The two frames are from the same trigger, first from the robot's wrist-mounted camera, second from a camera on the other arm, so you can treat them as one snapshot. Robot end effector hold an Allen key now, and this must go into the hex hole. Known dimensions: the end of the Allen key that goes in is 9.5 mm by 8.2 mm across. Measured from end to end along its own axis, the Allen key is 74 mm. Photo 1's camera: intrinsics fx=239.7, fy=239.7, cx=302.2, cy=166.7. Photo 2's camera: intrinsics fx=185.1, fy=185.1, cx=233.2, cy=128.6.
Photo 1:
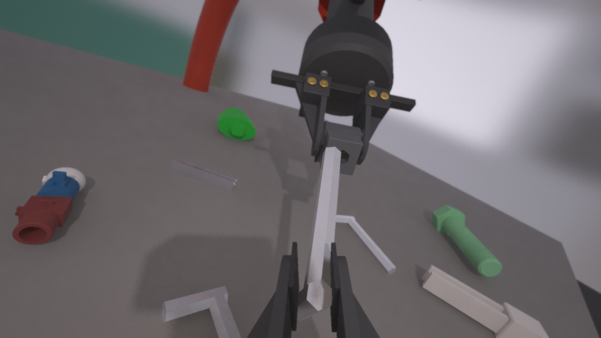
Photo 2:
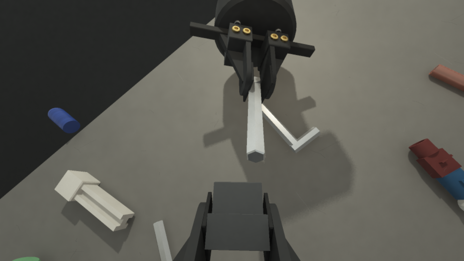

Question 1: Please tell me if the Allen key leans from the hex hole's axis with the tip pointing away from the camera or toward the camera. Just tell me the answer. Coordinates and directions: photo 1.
toward
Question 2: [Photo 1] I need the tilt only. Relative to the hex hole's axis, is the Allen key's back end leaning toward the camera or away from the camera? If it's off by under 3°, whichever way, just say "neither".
away
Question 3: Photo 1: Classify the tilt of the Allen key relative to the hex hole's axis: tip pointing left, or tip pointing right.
right
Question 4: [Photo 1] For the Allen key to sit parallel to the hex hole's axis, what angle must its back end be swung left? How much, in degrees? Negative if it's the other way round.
-11
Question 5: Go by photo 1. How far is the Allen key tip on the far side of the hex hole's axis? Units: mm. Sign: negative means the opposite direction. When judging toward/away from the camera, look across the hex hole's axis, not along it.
-10.3
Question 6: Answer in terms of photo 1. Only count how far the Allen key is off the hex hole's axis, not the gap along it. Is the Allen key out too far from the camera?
No
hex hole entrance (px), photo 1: (341, 157)
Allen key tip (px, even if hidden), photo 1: (332, 152)
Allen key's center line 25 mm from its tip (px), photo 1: (327, 190)
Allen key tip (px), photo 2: (255, 157)
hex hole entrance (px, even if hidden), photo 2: (237, 186)
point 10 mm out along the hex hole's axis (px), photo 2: (237, 165)
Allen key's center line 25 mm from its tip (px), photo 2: (255, 123)
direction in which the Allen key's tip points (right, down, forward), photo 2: [-0.08, 0.66, -0.75]
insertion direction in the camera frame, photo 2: [-0.02, 0.88, -0.47]
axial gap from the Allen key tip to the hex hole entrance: 11.9 mm
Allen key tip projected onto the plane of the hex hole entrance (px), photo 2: (256, 183)
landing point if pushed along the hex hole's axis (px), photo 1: (330, 143)
